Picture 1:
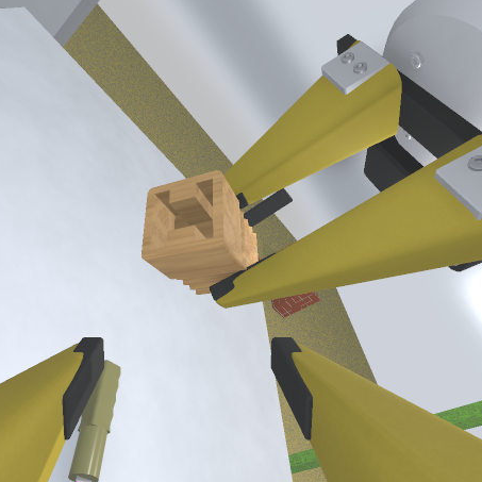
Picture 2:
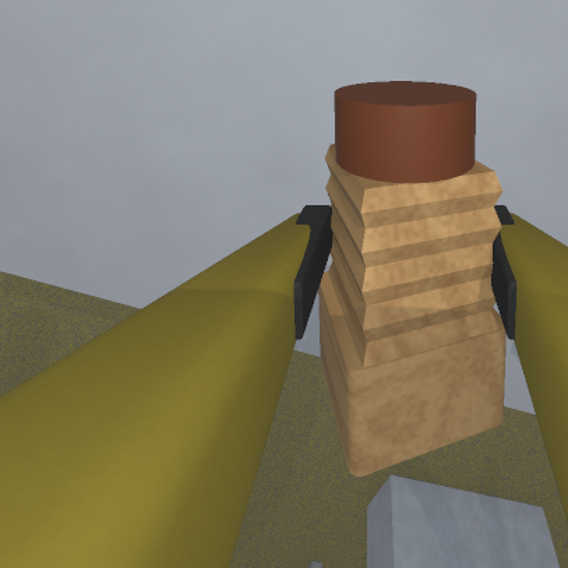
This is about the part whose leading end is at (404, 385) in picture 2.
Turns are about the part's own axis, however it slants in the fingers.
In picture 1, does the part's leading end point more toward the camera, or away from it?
Toward

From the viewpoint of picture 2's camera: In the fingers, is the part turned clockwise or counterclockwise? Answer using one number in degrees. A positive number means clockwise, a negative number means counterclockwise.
-21

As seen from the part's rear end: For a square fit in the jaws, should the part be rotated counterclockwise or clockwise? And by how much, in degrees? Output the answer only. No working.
Clockwise, 21°
